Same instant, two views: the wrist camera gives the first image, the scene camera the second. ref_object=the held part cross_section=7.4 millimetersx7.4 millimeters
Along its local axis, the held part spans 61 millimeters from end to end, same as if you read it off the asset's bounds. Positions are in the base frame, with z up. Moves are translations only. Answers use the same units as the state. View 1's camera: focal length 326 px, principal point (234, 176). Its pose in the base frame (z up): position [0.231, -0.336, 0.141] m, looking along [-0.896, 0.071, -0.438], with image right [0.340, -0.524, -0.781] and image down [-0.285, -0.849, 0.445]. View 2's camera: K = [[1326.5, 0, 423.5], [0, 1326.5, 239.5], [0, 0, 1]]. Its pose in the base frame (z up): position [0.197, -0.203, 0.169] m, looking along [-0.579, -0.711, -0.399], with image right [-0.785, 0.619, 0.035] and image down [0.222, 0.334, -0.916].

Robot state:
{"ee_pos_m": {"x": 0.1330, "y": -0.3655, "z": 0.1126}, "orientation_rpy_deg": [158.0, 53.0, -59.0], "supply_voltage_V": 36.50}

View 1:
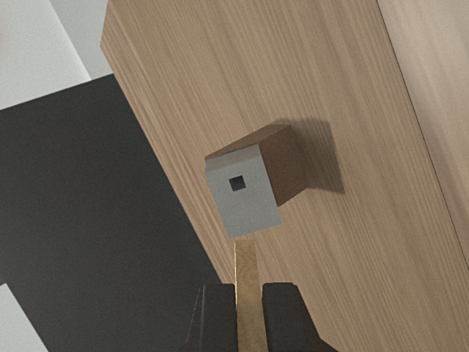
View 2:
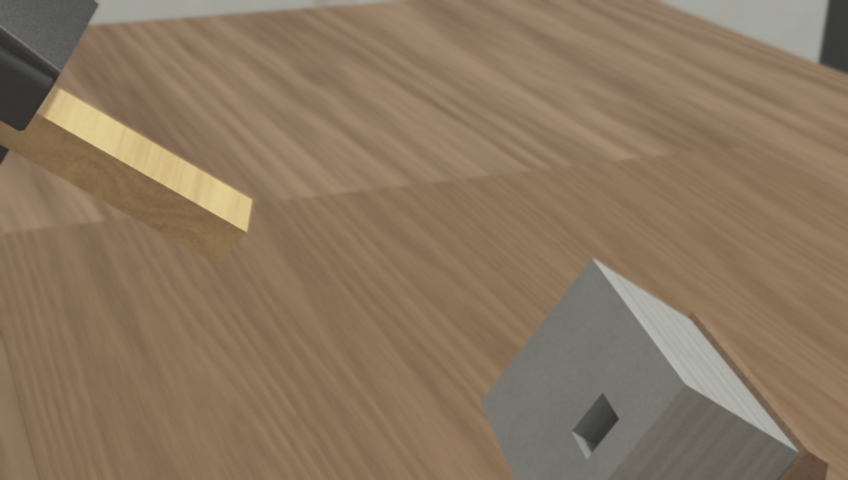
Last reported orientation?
[158.0, 53.0, -59.0]

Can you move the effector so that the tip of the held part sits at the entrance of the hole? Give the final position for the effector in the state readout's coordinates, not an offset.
{"x": 0.0830, "y": -0.3398, "z": 0.0763}
